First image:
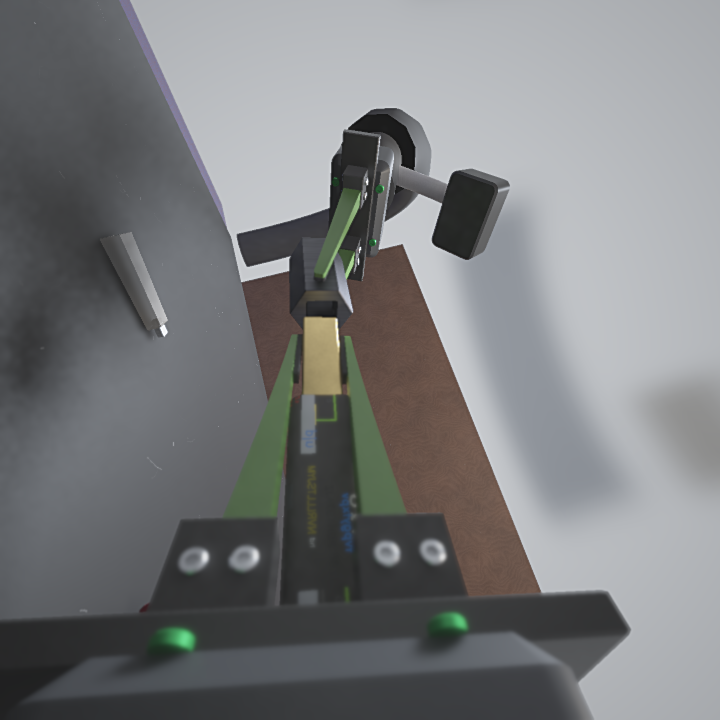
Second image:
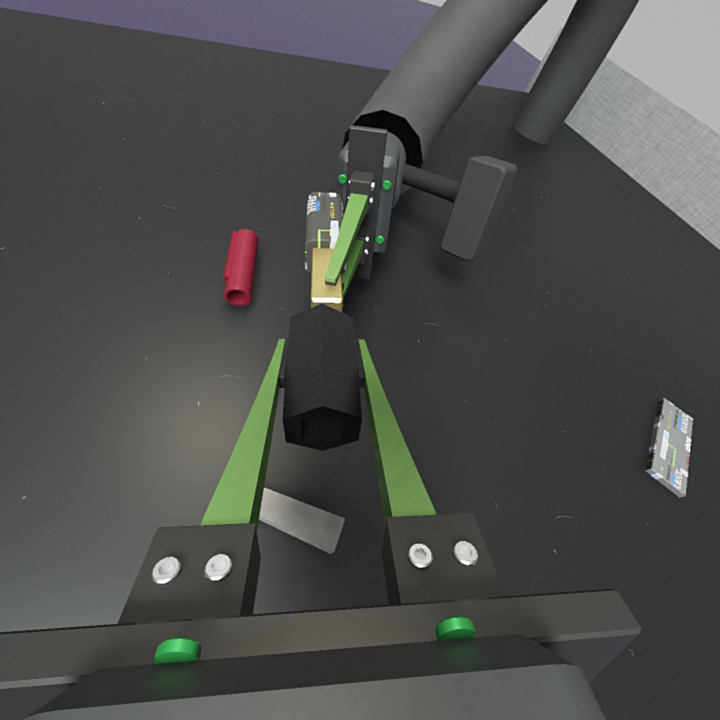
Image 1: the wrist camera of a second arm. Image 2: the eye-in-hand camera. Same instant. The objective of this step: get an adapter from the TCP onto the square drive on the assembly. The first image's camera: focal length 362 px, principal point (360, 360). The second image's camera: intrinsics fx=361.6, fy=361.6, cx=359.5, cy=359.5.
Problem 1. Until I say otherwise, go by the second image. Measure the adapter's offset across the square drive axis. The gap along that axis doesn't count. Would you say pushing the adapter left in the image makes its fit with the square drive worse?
Yes
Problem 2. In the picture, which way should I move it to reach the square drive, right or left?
right
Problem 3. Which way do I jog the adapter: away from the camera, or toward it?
away
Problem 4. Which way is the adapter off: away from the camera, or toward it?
toward
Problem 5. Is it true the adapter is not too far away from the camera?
Yes
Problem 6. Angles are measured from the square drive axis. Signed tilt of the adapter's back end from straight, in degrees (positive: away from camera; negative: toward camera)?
+2.5°
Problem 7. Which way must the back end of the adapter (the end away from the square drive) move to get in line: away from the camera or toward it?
Toward it
